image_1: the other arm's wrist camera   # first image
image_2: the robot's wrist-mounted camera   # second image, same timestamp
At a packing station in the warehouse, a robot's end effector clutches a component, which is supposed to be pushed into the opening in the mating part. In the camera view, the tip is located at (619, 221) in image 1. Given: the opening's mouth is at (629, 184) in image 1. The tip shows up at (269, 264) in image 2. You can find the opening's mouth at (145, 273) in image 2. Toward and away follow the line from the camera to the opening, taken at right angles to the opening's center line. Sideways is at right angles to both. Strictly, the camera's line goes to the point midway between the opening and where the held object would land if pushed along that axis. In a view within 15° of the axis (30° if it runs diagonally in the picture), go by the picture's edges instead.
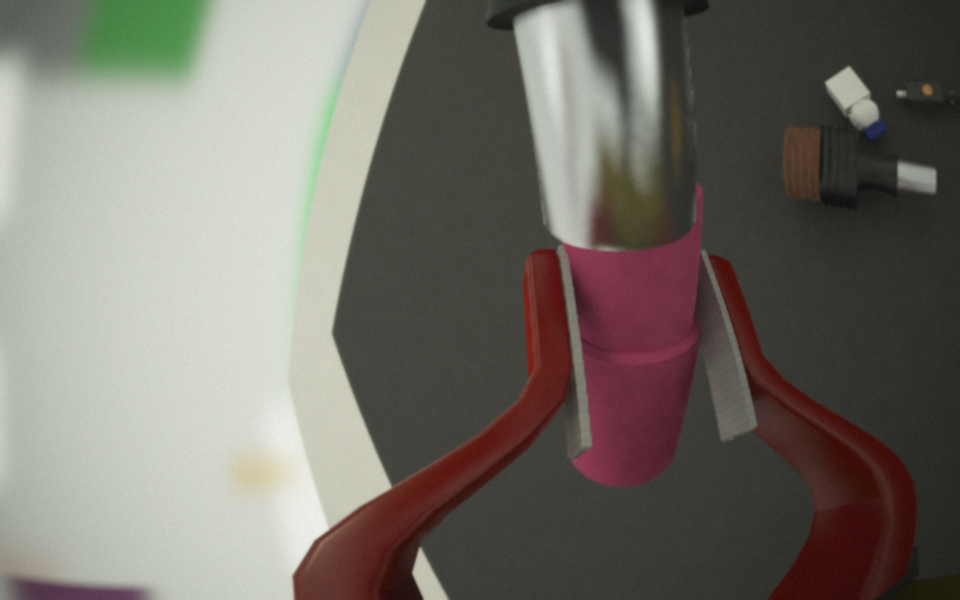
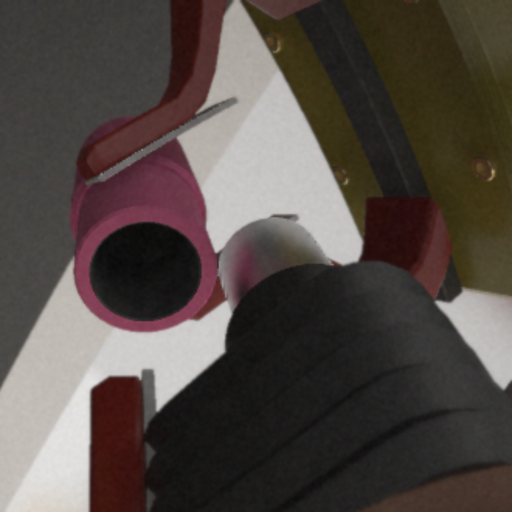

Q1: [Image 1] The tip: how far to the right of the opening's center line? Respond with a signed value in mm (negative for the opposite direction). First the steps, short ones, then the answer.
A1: Tip at (619, 221), opening at (629, 184)
Gap along the axis ≈ 1.0 mm
Pushed straight in, it lands at (620, 231)
Its miss has a component of 10.8 px to the left
Scale that way ≈ 8.42 px/mm
Offset = 10.8 / 8.42 = 1.3 mm
=> -1.3
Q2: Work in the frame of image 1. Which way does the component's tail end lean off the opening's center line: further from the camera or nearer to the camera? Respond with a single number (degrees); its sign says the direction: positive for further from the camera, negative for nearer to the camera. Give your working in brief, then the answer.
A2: If it were straight, the component would be seen about 70° from end-on
It's seen about 70° from end-on
Its tail end leans 70 - 70 = 0°
=> 0
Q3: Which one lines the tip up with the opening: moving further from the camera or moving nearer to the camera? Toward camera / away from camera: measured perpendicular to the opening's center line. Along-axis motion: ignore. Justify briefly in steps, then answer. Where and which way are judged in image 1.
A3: Image 1: tip at (619, 221), opening at (629, 184)
Image 2: tip at (269, 264), opening at (145, 273)
Let g be the gap along the axis, d the offset away from image 1's camera, and s the offset to the right in image 1
s ≈ -1.3 mm
In image 1 it looks -3.5 mm out along the axis: 0.97 g + 0.26 d = -3.5
In image 2 it looks 17.3 mm across the axis (right is positive): -1.0 d - 0.09 s = 17.3
Solving: g = 1.0 mm, d = -17.2 mm
=> further
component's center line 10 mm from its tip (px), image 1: (612, 116)
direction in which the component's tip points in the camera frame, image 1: [0.18, 0.85, 0.49]
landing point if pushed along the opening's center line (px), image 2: (267, 260)
